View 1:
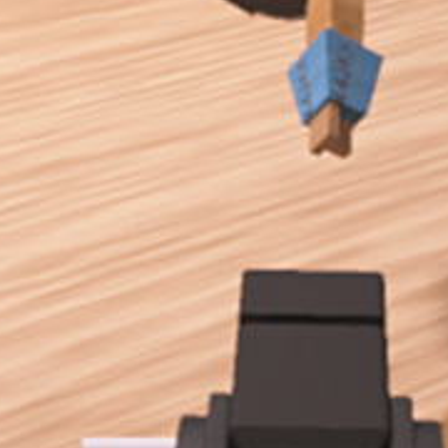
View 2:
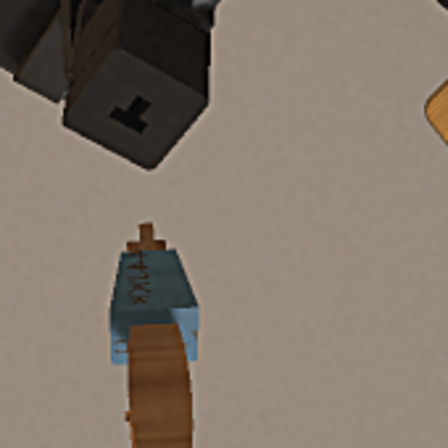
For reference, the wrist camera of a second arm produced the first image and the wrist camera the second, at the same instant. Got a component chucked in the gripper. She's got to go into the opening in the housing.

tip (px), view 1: (333, 149)
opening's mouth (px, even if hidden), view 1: (312, 316)
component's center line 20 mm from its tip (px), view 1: (335, 52)
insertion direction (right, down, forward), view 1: [-0.02, 0.71, -0.71]
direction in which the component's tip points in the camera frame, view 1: [-0.02, 0.79, -0.61]
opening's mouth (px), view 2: (134, 112)
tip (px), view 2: (146, 236)
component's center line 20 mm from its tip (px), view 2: (155, 353)
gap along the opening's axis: 29.0 mm
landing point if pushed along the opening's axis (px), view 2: (156, 108)
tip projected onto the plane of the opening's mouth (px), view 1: (333, 304)
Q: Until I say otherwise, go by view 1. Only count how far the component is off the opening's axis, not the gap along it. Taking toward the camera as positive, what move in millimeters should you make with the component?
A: -2.3 mm
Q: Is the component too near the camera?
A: Yes
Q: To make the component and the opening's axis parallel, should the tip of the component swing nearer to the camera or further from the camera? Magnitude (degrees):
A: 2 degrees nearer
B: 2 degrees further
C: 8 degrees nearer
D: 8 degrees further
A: C
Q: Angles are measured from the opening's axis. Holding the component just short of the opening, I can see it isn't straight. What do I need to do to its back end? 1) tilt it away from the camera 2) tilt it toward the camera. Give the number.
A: 1
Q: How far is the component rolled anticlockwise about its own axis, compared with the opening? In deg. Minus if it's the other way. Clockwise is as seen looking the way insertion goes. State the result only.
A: 32
